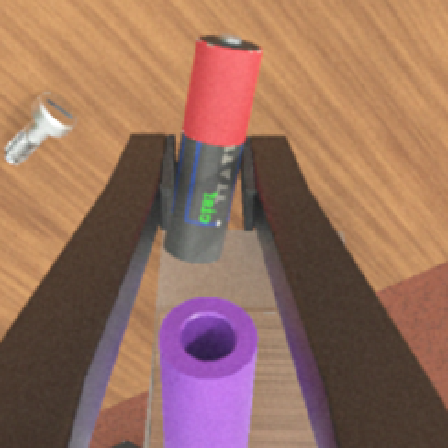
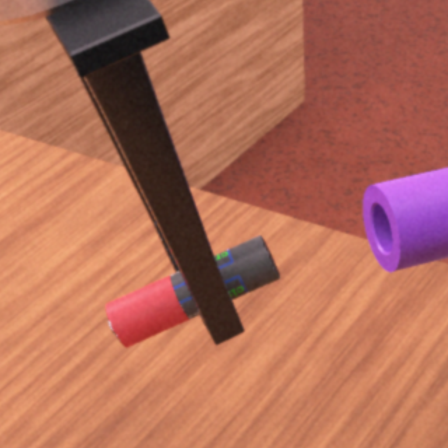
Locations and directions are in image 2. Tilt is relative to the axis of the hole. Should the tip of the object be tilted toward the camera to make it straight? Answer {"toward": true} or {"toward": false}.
{"toward": false}
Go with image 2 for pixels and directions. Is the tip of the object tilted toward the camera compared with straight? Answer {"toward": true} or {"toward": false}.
{"toward": true}
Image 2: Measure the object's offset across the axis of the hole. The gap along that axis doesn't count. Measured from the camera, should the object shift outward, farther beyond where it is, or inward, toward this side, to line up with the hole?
Outward
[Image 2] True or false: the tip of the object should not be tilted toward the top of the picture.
True
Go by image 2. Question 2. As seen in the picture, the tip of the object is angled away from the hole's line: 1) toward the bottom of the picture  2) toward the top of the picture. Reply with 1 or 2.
2
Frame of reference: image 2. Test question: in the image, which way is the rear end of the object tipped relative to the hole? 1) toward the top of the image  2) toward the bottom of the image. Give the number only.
2
